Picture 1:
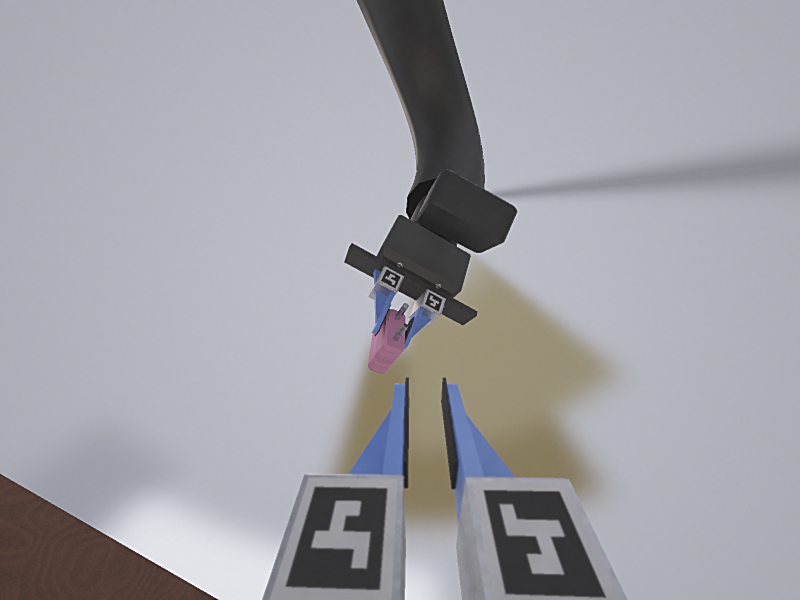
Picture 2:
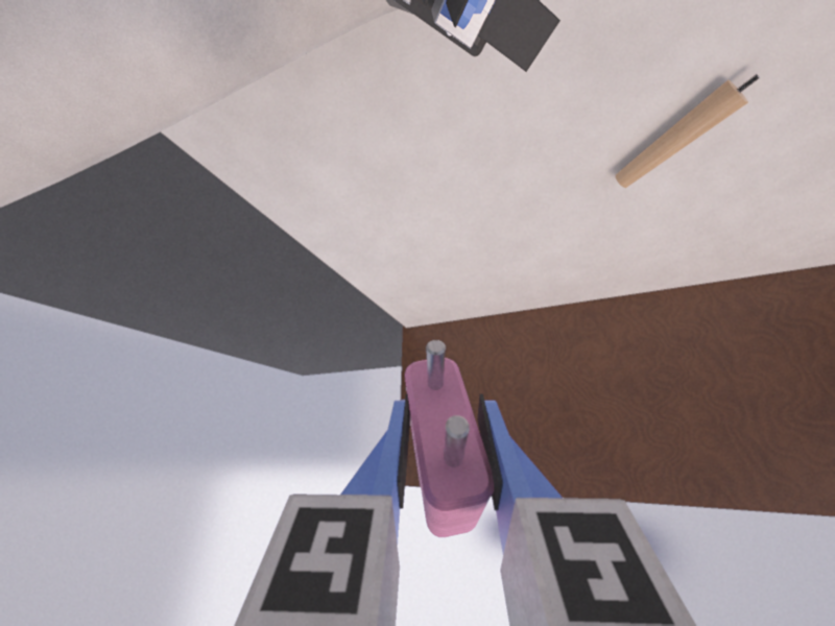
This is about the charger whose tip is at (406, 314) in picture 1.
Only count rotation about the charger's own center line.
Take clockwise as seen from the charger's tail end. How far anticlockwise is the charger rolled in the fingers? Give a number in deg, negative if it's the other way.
-11
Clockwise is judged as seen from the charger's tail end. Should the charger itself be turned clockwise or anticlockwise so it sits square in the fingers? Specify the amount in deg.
11° anticlockwise
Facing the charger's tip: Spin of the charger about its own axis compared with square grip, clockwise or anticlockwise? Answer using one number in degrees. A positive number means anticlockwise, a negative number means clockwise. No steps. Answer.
11
